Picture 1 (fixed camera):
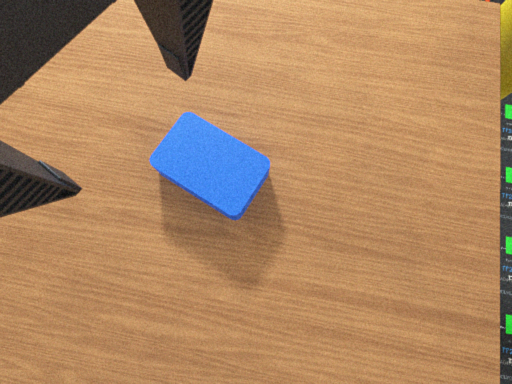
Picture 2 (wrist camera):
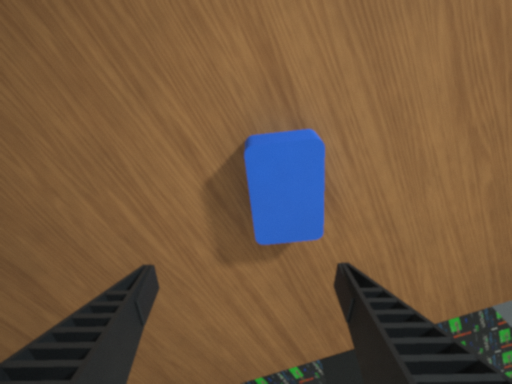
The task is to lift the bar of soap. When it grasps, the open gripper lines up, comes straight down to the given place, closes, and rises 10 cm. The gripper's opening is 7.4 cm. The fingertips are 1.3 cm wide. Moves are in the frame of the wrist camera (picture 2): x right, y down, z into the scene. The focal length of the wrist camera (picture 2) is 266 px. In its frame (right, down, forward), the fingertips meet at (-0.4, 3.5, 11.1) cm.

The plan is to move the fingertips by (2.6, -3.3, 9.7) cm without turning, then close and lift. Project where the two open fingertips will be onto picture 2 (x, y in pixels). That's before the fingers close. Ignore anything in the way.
(236, 194) and (330, 193)

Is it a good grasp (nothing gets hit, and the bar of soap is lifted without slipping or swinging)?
Yes.

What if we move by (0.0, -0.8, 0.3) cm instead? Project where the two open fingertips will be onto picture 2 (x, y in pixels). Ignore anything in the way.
(159, 254) and (333, 253)

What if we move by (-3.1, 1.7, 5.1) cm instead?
(137, 276) and (259, 275)

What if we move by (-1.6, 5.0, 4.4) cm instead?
(158, 338) and (285, 336)

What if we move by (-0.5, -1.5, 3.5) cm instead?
(172, 228) and (307, 226)
